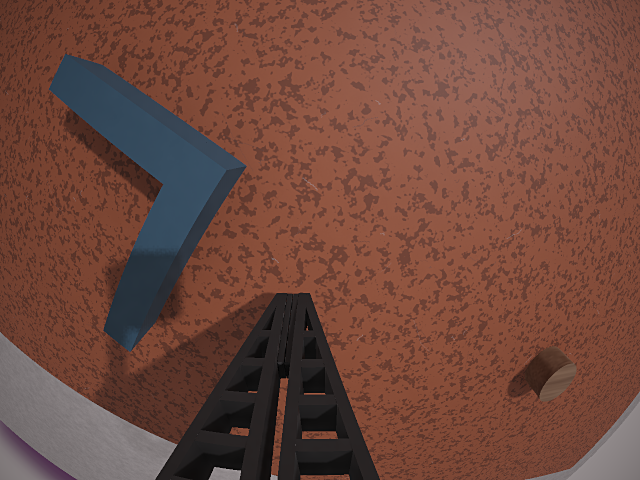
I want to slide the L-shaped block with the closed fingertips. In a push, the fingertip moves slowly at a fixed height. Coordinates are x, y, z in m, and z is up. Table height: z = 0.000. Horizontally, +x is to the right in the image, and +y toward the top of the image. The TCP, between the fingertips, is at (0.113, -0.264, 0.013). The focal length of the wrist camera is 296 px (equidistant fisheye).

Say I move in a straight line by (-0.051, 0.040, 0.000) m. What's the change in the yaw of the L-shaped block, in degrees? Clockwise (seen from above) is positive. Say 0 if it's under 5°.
0

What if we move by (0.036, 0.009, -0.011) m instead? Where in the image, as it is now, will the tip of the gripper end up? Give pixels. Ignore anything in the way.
(375, 271)
